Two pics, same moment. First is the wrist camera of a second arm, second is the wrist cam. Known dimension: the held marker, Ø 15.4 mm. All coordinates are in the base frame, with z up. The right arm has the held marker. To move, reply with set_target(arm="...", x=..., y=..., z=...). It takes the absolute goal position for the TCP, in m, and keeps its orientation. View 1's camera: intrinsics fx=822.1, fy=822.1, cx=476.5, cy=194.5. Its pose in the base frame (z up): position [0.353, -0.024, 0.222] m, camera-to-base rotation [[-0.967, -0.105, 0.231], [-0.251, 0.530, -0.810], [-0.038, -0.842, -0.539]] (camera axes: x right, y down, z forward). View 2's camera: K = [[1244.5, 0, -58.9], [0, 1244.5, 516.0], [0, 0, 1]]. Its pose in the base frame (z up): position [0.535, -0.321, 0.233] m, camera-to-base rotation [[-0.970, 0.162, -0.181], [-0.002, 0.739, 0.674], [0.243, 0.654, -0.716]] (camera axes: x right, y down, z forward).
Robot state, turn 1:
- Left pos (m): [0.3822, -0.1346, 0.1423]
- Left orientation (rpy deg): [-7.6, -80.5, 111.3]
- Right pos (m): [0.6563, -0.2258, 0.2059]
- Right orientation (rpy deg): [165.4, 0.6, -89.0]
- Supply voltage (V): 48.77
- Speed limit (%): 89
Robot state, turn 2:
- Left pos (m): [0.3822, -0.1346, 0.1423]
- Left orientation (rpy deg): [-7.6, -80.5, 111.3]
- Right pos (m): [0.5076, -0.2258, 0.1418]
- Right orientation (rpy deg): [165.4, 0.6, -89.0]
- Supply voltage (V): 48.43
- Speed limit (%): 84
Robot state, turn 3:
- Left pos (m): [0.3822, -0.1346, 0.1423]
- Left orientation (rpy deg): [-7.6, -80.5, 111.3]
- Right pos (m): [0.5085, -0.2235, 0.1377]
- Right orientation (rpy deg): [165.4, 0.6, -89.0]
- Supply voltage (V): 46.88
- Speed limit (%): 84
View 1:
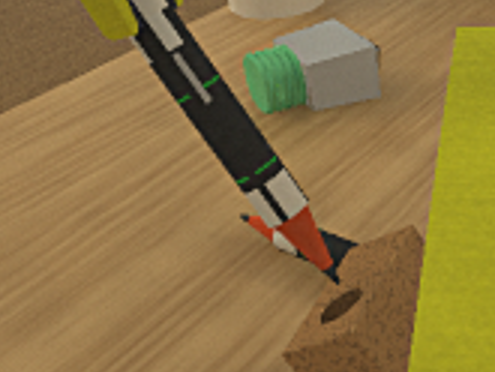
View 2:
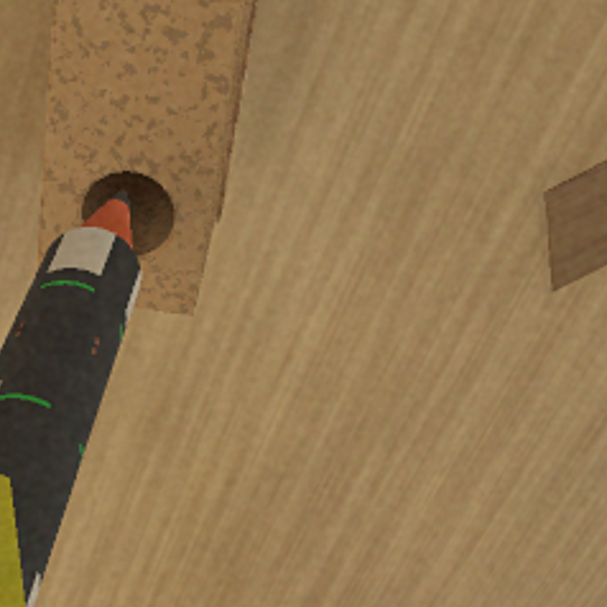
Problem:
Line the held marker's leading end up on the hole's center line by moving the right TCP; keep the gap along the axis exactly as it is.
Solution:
set_target(arm="right", x=0.5079, y=-0.2171, z=0.1380)
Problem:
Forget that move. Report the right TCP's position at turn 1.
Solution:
[0.6563, -0.2258, 0.2059]
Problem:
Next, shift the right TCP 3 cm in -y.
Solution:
set_target(arm="right", x=0.5085, y=-0.2535, z=0.1377)
